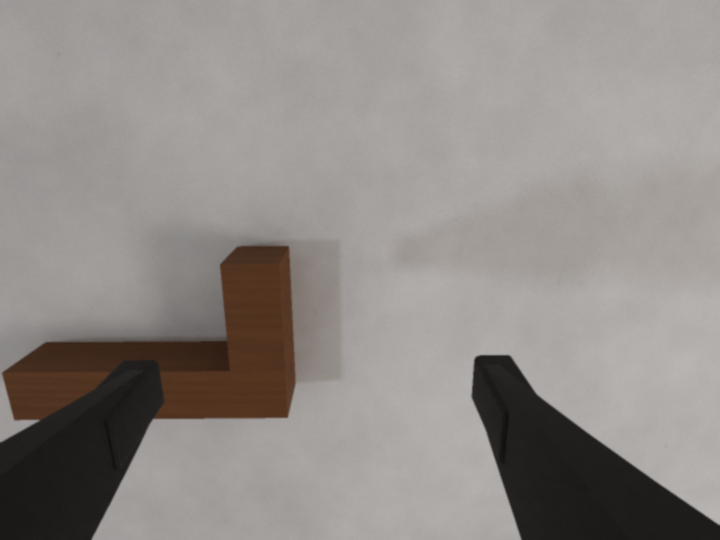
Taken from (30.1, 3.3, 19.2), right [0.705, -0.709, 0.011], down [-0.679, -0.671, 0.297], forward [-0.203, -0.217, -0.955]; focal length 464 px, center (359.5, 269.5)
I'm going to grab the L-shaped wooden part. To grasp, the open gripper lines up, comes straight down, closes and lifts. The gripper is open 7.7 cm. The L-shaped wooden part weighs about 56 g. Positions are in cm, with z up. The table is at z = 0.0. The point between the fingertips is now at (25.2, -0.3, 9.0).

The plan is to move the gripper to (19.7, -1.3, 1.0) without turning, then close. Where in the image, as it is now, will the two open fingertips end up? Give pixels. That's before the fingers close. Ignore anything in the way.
(175, 379) and (349, 376)

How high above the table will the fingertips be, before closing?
1.0 cm

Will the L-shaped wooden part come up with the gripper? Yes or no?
No
